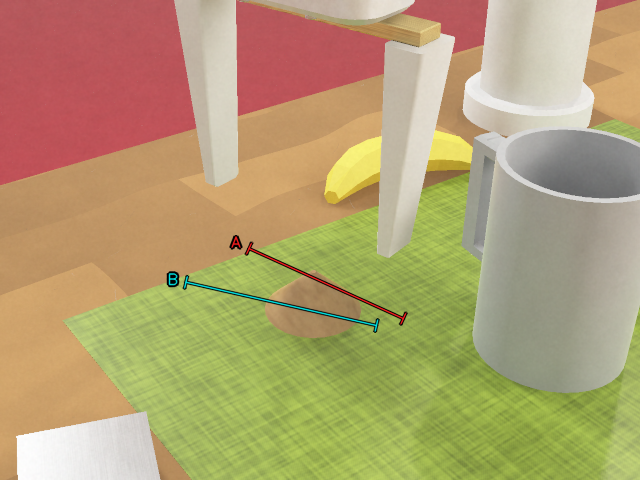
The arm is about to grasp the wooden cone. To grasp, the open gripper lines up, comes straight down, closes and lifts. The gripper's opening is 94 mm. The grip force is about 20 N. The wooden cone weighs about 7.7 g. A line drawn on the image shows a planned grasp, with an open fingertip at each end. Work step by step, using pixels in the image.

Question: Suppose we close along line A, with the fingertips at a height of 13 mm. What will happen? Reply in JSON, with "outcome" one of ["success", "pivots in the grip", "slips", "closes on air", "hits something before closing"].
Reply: Open fingertips: [249, 248] and [403, 318]
Way in: clear.
The fingers overlap it by 8 mm from their tips.
They meet a corner or a slope.
That's too steep for friction to hold.
Answer: {"outcome": "slips"}
